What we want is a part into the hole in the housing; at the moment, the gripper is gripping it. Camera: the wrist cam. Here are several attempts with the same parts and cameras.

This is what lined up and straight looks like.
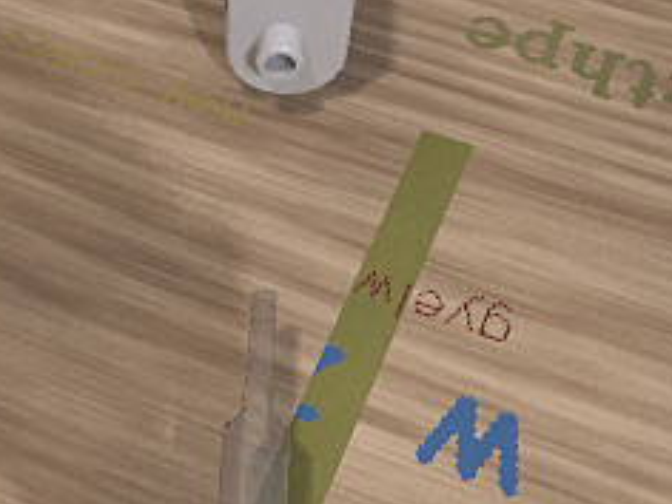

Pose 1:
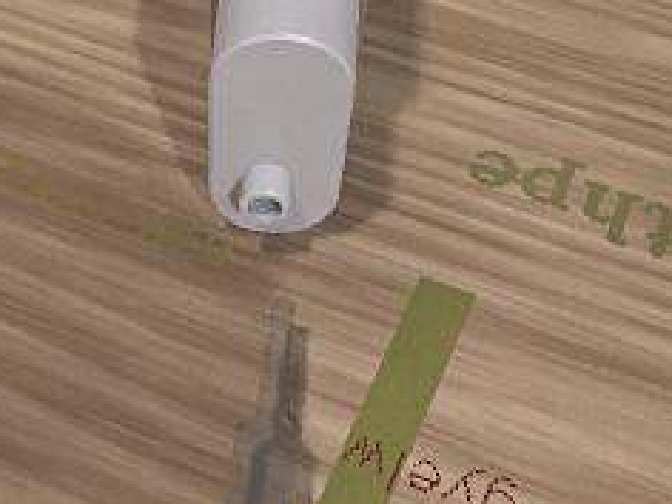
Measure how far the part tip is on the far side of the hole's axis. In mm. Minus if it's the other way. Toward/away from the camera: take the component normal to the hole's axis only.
+5.2
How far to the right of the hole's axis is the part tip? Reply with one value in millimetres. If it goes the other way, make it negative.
+4.2
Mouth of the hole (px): (264, 209)
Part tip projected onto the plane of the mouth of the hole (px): (290, 232)
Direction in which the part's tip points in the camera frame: [0.16, -0.86, 0.49]

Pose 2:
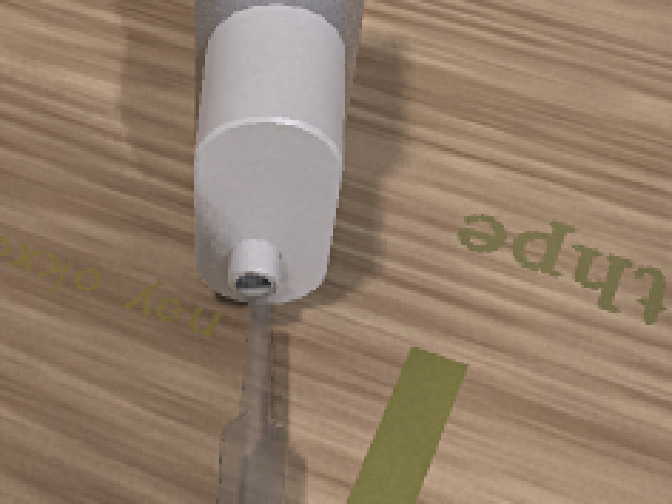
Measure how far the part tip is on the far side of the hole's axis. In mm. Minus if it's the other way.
+2.7
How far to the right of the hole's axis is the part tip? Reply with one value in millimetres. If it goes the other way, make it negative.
+1.4
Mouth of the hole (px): (253, 285)
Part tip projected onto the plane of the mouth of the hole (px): (261, 295)
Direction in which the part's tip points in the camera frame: [0.09, -0.85, 0.51]

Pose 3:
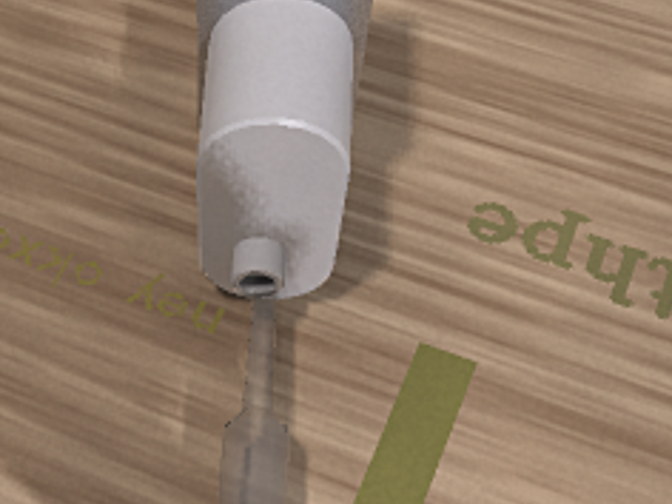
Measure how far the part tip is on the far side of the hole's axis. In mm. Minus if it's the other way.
+2.7
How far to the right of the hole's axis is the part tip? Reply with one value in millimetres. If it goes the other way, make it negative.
+1.2
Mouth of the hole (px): (257, 284)
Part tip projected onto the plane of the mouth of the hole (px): (265, 294)
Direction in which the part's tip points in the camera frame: [0.10, -0.89, 0.45]

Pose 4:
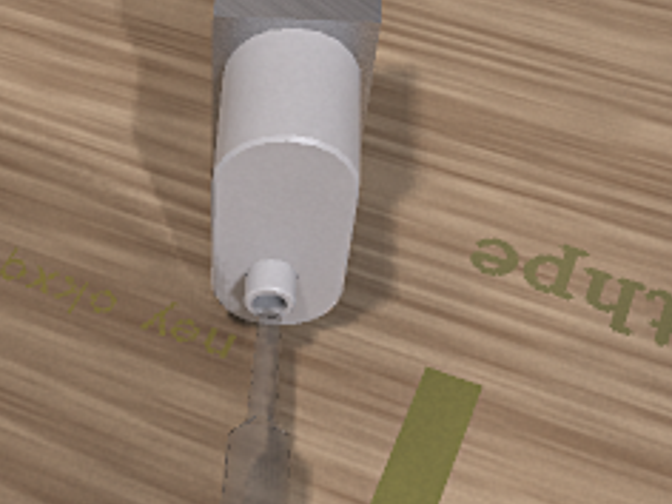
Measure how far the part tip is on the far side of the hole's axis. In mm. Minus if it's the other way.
+3.2
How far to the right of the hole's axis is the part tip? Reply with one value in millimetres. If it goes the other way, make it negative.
+0.2
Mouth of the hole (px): (269, 304)
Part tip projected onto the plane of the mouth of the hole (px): (269, 316)
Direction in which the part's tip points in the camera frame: [0.12, -0.82, 0.56]

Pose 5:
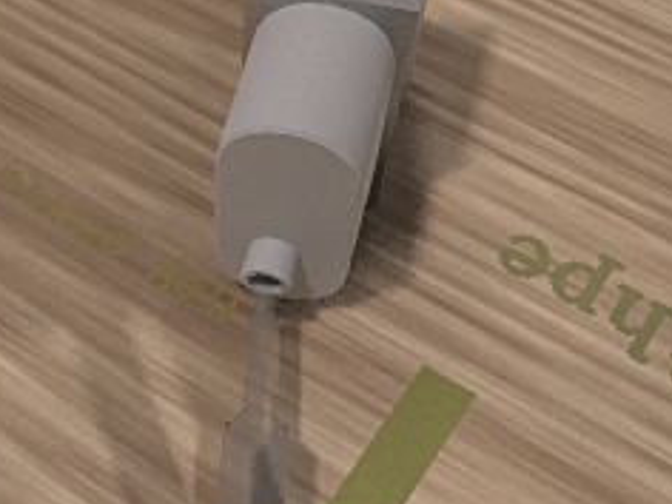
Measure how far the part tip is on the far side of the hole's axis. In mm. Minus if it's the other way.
+1.0
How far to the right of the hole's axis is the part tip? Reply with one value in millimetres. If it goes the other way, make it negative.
+0.5
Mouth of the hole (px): (265, 283)
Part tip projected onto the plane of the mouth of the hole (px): (267, 287)
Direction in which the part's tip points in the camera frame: [0.10, -0.89, 0.45]

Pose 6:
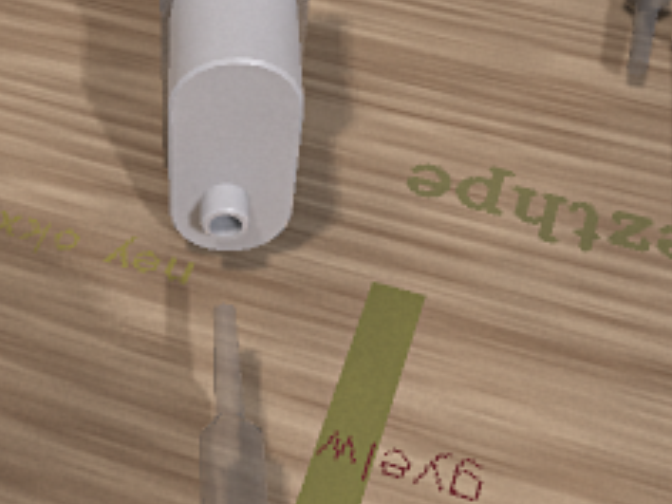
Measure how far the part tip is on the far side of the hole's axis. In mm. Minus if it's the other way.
-1.2
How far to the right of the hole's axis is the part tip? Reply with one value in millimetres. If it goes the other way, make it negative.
-0.3
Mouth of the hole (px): (225, 226)
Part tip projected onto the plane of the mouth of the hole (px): (223, 221)
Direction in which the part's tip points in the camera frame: [-0.01, -0.84, 0.54]

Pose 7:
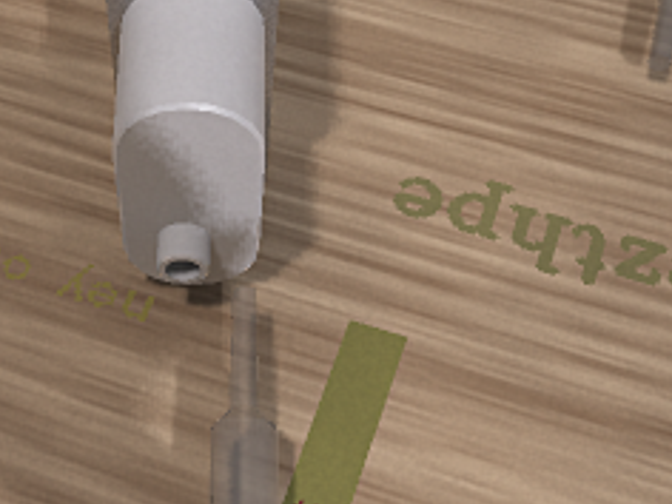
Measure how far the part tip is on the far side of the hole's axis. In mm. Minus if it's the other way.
+3.8
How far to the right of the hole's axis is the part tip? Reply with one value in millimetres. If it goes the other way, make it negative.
+9.3
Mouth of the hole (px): (183, 270)
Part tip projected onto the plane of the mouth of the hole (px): (244, 284)
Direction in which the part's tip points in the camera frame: [0.04, -0.89, 0.45]
